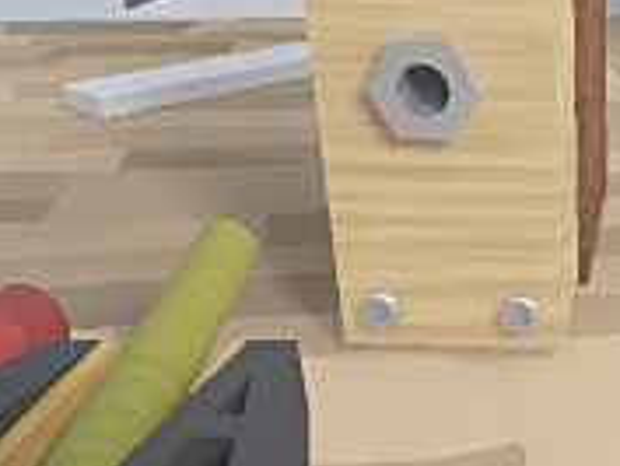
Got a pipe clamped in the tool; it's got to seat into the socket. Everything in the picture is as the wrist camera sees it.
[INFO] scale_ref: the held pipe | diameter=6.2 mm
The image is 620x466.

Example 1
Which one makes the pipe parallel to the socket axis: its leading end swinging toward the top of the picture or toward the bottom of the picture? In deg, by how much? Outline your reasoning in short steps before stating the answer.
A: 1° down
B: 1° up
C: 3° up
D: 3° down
Leading end at (227, 248)
30 mm back along its center line: (164, 356)
If it were straight, that would be at (108, 374)
The difference has a component of 15.6 px toward the top of the picture
At about 10.68 px/mm, that's 15.6 / 10.68 = 1.5 mm
Its back end leans asin(1.5 / 30) = 3° that way, so its leading end points toward the bottom of the picture
Final answer: C
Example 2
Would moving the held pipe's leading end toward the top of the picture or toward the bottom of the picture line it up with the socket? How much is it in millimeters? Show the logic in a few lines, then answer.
Leading end at (227, 248), socket at (422, 91)
Gap along the axis ≈ 23.7 mm
Pushed straight in, it lands at (292, 180)
Its miss has a component of 90.2 px toward the bottom of the picture
Scale that way ≈ 8.04 px/mm
Offset = 90.2 / 8.04 = 11.2 mm
Final answer: 11.2 mm up
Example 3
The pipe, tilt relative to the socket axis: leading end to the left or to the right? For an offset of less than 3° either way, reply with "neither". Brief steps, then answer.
Leading end at (227, 248)
30 mm back along its center line: (164, 356)
If it were straight, that would be at (108, 374)
The difference has a component of 57.9 px to the right
At about 11.56 px/mm, that's 57.9 / 11.56 = 5.0 mm
Its back end leans asin(5.0 / 30) = 10° that way, so its leading end points to the left
Final answer: Left
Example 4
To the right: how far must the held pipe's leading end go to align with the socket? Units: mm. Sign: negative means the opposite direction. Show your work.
Leading end at (227, 248), socket at (422, 91)
Gap along the axis ≈ 23.7 mm
Pushed straight in, it lands at (292, 180)
Its miss has a component of 142.9 px to the left
Scale that way ≈ 8.05 px/mm
Offset = 142.9 / 8.05 = 17.8 mm
Final answer: +17.8
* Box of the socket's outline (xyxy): [396, 63, 449, 117]
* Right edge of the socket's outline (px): (449, 91)
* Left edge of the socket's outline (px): (396, 91)
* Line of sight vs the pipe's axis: 21°
